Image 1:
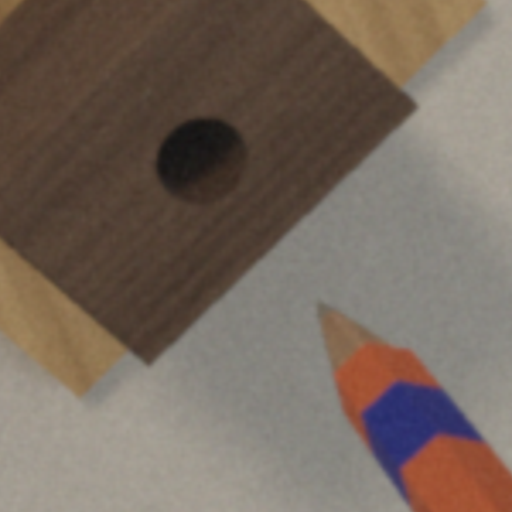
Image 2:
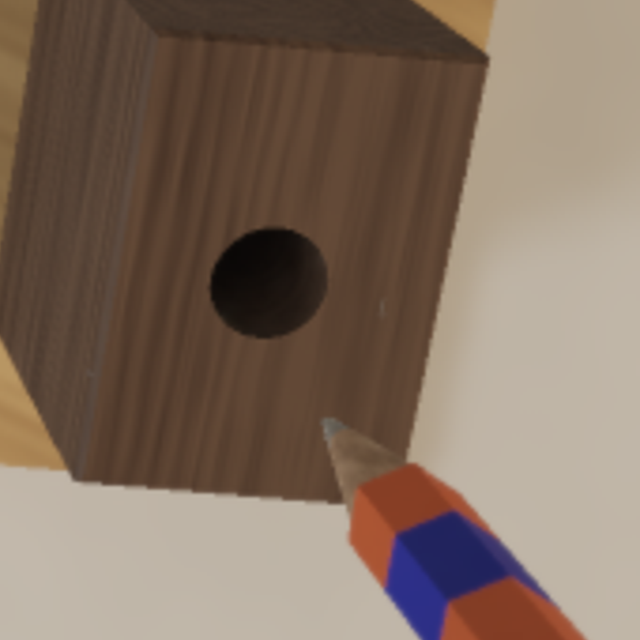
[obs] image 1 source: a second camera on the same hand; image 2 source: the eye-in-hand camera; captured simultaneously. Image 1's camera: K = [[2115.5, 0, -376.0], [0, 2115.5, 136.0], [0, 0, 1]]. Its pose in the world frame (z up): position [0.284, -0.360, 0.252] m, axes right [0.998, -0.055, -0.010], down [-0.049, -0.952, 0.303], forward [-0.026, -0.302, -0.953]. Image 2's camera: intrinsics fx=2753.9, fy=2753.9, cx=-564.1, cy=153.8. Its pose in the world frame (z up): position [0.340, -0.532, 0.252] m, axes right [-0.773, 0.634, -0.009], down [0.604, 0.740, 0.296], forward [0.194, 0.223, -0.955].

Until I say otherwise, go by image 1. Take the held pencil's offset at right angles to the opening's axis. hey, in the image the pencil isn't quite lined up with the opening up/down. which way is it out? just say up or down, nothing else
down

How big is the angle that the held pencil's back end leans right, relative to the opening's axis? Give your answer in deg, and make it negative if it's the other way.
0

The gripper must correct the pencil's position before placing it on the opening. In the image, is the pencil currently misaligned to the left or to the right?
To the right

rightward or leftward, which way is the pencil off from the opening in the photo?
rightward
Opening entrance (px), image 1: [201, 161]
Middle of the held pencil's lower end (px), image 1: [319, 305]
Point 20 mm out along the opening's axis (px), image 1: [254, 227]
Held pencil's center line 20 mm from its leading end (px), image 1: [392, 401]
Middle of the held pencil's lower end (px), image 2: [327, 422]
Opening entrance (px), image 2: [269, 283]
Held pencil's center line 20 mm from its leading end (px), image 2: [422, 541]
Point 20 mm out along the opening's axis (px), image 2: [344, 375]
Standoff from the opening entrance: 31 mm
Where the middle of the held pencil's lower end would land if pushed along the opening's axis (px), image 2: [212, 272]
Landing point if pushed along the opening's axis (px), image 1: [230, 192]

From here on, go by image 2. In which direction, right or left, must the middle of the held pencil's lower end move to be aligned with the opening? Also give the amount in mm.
5 mm right

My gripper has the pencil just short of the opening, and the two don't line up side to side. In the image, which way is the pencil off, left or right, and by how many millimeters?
Left, 5 mm
